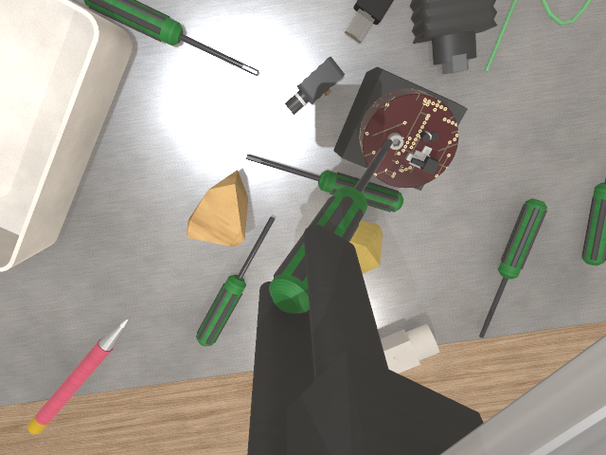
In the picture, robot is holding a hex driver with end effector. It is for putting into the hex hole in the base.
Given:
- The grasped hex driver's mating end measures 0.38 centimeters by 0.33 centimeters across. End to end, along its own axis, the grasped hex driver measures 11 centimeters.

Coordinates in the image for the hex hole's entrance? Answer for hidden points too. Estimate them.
[396, 142]
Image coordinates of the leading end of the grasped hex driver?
[389, 141]
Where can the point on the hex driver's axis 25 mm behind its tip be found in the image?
[373, 166]
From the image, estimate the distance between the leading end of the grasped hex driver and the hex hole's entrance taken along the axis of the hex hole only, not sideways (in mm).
6
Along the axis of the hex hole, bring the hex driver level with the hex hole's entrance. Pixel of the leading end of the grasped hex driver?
[387, 139]
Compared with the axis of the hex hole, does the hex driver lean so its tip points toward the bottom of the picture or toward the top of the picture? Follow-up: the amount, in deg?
13 degrees up
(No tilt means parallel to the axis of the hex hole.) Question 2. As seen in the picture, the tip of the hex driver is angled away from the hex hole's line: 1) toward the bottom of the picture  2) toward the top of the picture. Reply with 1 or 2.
2
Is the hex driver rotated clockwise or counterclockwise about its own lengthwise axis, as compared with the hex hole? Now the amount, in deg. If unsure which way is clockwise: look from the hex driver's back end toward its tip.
Can't tell exactly from this view: probably between 28 degrees clockwise and 3 degrees counterclockwise. A closer look or another angle would help.
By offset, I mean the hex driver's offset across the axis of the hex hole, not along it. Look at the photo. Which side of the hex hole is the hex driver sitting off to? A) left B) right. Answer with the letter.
A
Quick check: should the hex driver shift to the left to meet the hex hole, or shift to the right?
It should shift to the right.
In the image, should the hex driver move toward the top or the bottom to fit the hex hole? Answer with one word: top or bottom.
bottom
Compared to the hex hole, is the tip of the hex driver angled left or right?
Right.
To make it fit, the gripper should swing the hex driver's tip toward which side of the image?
Left
